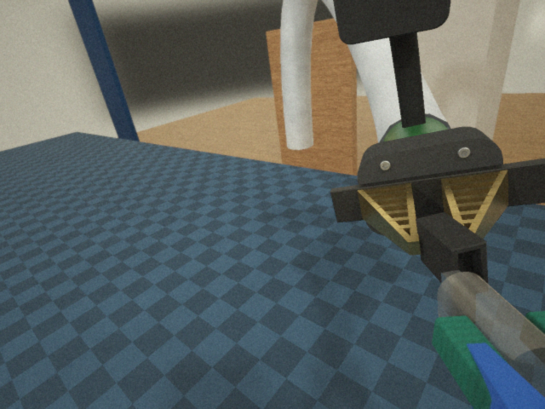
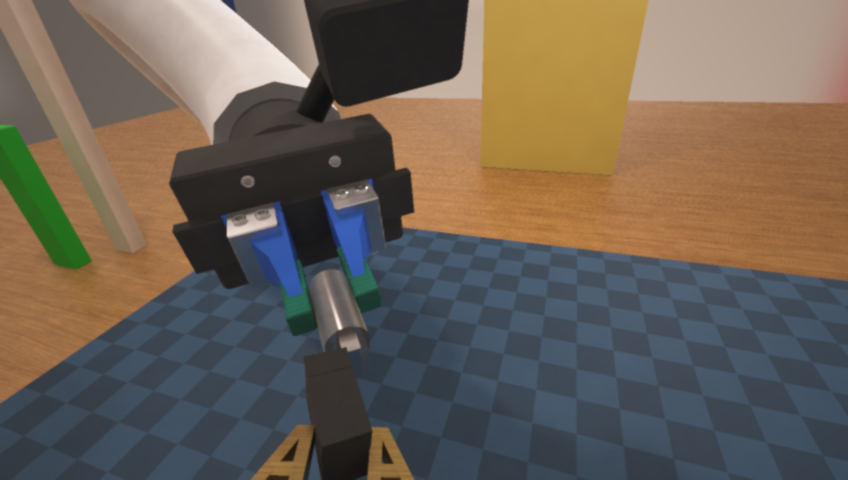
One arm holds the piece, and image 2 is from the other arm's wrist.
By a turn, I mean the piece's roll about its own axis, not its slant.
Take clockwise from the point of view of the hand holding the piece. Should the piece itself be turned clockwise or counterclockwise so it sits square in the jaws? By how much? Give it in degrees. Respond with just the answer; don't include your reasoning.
8° clockwise
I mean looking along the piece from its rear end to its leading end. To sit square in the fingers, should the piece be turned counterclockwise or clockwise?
Clockwise
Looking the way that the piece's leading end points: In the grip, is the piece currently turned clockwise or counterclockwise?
Counterclockwise
